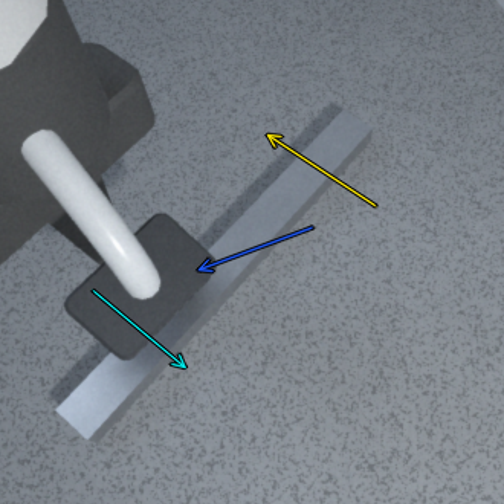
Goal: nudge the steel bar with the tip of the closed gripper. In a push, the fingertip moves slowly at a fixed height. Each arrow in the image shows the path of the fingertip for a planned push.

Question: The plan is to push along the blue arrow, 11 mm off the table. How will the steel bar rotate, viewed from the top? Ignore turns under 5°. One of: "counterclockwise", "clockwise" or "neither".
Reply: neither
